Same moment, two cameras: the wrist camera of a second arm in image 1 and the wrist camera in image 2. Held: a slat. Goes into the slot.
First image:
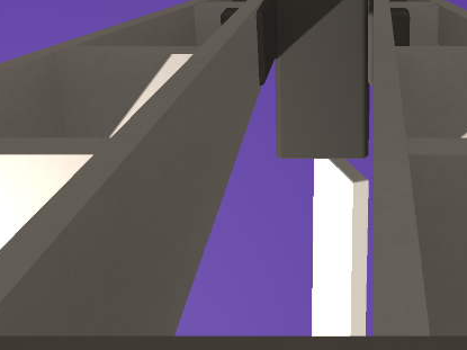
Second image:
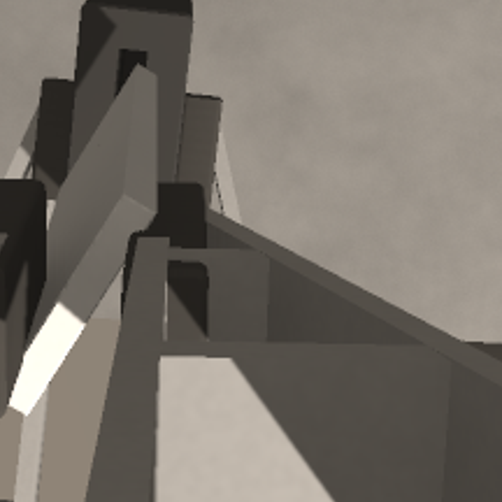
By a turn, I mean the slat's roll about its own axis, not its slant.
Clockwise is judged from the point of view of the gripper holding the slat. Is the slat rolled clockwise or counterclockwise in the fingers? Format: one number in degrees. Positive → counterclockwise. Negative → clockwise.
-31
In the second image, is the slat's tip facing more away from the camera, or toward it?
away
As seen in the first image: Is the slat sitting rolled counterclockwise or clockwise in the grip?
counterclockwise
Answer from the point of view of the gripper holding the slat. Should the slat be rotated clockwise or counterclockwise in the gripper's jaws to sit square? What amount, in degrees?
counterclockwise, 31 degrees
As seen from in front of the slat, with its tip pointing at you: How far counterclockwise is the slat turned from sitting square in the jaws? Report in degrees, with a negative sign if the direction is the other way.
31
